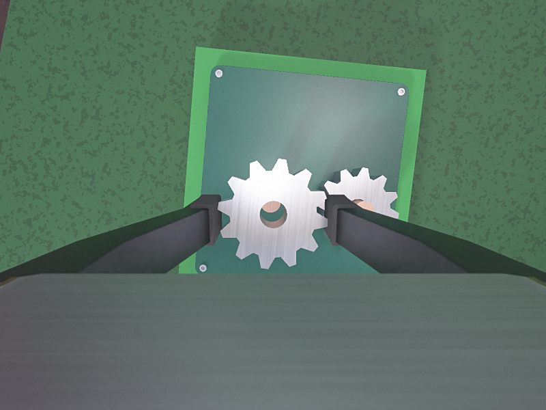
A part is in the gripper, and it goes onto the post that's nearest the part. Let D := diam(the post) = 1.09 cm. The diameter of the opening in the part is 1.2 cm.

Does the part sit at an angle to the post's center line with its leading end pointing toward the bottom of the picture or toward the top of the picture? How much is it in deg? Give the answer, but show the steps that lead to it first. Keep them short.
Leading end at (272, 209)
20 mm back along its center line: (273, 214)
If it were straight, that would be at (272, 213)
The difference has a component of 0.4 px toward the bottom of the picture
At about 2.27 px/mm, that's 0.4 / 2.27 = 0.2 mm
Its tail end leans asin(0.2 / 20) = 1° that way, so its leading end points toward the top of the picture
=> 1° up
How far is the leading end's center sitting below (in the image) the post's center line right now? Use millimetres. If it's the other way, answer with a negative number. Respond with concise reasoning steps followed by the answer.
Leading end at (272, 209), post at (270, 202)
Gap along the axis ≈ 14.2 mm
Pushed straight on, it lands at (271, 207)
Its miss has a component of 5.1 px toward the bottom of the picture
Scale that way ≈ 1.85 px/mm
Offset = 5.1 / 1.85 = 2.8 mm
=> 2.8
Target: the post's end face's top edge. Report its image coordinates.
(270, 192)
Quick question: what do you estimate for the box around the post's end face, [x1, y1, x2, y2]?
[260, 192, 280, 212]
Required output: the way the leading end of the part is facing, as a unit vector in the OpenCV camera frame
[-0.03, -0.08, 1.00]
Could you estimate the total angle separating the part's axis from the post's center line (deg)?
1
